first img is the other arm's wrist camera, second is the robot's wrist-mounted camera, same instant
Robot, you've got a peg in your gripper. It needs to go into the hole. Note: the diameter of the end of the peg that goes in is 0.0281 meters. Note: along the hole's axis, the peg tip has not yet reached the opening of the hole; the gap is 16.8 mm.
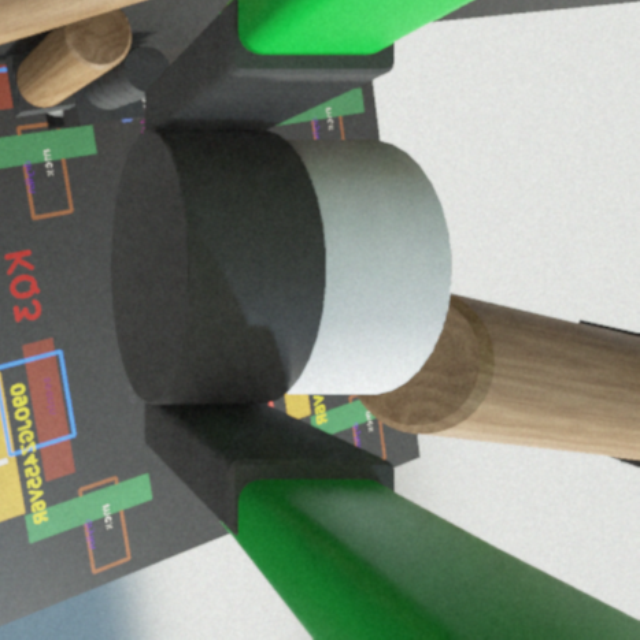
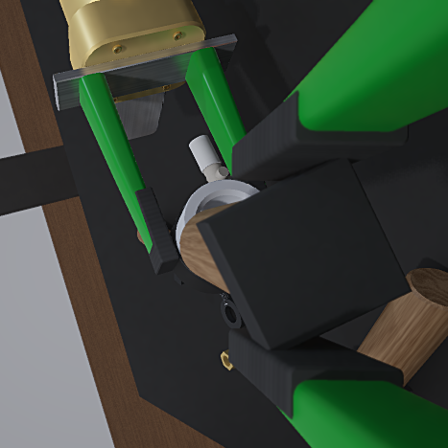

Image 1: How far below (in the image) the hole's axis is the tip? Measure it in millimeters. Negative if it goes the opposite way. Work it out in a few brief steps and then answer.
Tip at (408, 358), hole at (359, 266)
Gap along the axis ≈ 16.8 mm
Pushed straight in, it lands at (321, 358)
Its miss has a component of 91.8 px down in the image
Scale that way ≈ 5.5 px/mm
Offset = 91.8 / 5.5 = 16.7 mm
Answer: 16.7
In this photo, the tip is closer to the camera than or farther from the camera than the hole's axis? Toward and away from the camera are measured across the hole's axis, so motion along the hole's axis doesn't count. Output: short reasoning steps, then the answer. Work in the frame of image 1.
Image 1: tip at (408, 358), hole at (359, 266)
Image 2: tip at (214, 244), hole at (232, 222)
Let g be the gap along the axis, d the offset away from image 1's camera, and s the offset downward in image 1
s ≈ 16.7 mm
In image 1 it looks 8.0 mm out along the axis: 0.85 g - 0.53 d + 0.04 s = 8.0
In image 2 it looks -0.2 mm across the axis (right is positive): 0.78 d - 0.63 s = -0.2
Solving: g = 16.9 mm, d = 13.2 mm
Answer: farther
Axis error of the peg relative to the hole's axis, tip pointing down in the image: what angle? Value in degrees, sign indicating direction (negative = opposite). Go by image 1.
-8
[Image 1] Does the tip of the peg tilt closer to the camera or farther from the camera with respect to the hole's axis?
closer
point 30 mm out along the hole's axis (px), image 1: (530, 266)
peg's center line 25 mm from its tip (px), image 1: (491, 372)
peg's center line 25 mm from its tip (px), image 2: (230, 246)
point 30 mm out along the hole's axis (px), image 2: (255, 191)
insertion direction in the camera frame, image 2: [-0.04, 0.32, 0.95]
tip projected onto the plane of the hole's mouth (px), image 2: (204, 257)
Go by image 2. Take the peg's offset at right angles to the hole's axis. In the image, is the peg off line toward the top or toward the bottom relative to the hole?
Toward the bottom
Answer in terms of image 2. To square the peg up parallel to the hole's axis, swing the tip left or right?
left
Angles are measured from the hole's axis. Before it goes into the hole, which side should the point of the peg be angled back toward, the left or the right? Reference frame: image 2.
It should be angled back toward the left.
